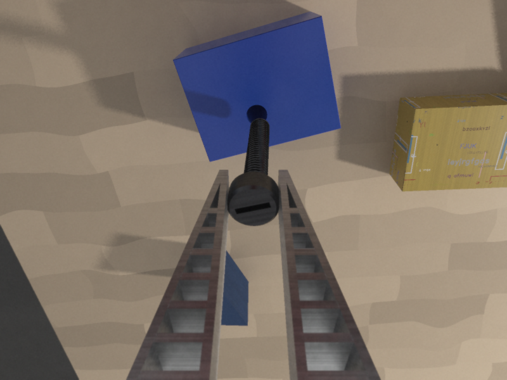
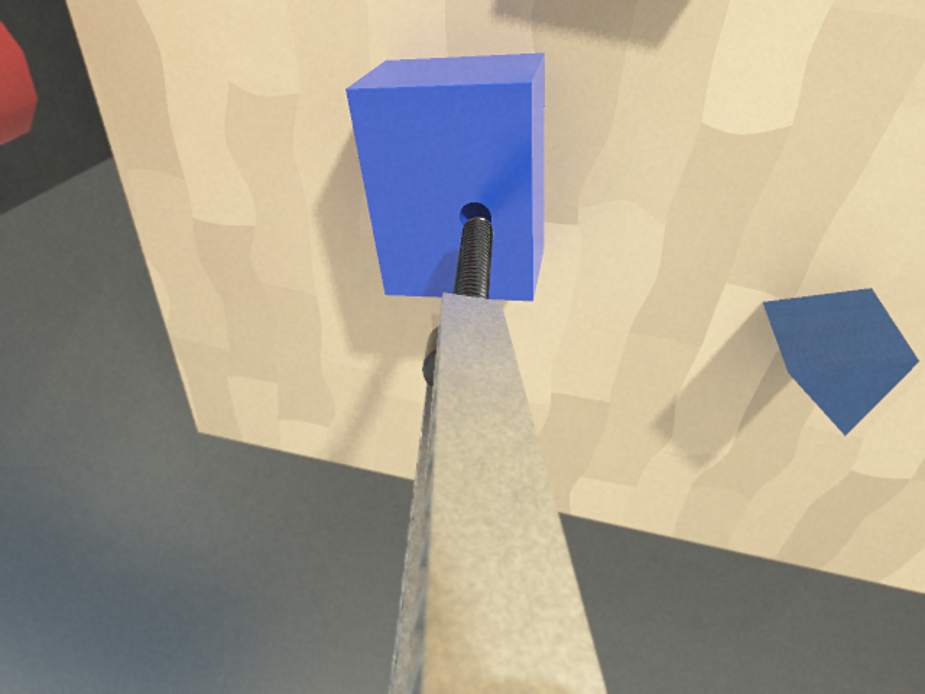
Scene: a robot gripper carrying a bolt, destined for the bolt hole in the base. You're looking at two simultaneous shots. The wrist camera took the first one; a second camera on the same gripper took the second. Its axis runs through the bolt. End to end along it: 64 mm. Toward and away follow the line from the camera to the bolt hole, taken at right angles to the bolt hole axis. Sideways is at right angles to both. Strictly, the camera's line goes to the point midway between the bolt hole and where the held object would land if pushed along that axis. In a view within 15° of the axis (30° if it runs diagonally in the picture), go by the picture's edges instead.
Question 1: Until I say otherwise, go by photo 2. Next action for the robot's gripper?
Swing the bolt's tail end 8° left, pivoting on its leading end. Move the bolt 2.3 mm left and 1.9 mm away from the camera. Then push it straight in.
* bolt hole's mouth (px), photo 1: (256, 115)
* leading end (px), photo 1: (260, 126)
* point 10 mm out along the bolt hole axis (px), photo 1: (257, 121)
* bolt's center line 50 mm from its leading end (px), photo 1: (254, 185)
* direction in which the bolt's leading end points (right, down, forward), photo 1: [0.05, -0.59, 0.80]
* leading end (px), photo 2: (477, 230)
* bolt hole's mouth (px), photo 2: (475, 217)
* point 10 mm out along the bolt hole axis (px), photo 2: (469, 231)
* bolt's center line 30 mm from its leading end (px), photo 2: (471, 287)
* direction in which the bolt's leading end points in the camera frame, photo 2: [0.08, -0.68, 0.73]
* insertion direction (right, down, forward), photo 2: [0.20, -0.60, 0.77]
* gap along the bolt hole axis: 10.7 mm
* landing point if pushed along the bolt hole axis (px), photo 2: (483, 215)
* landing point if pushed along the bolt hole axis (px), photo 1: (259, 119)

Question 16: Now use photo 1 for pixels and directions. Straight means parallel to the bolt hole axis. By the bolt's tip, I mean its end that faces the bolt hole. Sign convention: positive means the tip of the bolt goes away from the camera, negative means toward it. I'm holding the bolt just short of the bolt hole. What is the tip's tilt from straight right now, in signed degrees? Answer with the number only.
-8

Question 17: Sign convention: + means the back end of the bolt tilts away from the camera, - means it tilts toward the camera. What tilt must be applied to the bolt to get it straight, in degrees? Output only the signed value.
-8
